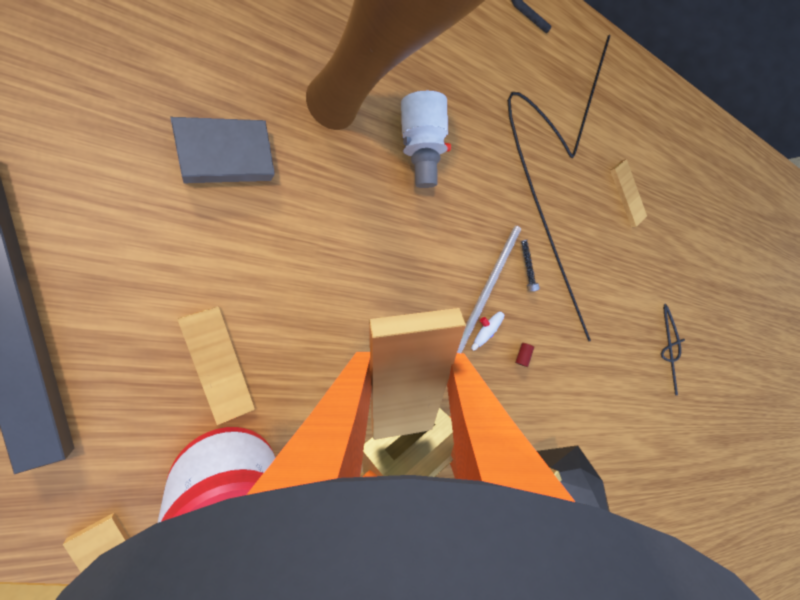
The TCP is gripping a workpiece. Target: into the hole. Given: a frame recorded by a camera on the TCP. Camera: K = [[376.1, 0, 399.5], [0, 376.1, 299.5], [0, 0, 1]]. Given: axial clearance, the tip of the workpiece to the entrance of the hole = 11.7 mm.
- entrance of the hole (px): (410, 436)
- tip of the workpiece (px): (401, 428)
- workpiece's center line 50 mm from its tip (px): (413, 348)
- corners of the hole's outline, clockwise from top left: (384, 449), (425, 414), (435, 424), (394, 460)
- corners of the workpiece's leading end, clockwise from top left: (371, 426), (428, 416), (432, 430), (373, 440)
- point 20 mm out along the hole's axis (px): (413, 408)
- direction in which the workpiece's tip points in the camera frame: [-0.05, 0.63, 0.77]
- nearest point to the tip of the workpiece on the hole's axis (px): (412, 421)
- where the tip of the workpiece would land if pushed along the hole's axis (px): (401, 443)
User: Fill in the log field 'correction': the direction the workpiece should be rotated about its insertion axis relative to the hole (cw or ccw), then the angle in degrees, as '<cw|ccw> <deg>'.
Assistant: ccw 30
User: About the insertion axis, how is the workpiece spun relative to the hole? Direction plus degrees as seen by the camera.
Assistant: CW 30°
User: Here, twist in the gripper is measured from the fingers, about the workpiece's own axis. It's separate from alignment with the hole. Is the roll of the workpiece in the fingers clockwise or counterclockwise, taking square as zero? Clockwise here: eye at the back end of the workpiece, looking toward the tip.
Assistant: counterclockwise
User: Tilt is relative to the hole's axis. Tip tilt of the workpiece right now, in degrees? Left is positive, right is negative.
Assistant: +2°
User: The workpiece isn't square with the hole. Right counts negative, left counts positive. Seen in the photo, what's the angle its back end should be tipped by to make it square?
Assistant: 2°
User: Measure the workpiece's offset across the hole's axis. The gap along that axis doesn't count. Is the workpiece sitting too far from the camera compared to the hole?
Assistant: No
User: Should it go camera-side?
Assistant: No.
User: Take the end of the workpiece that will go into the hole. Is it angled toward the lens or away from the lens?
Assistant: Away from the lens
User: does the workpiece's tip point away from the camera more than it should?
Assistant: yes
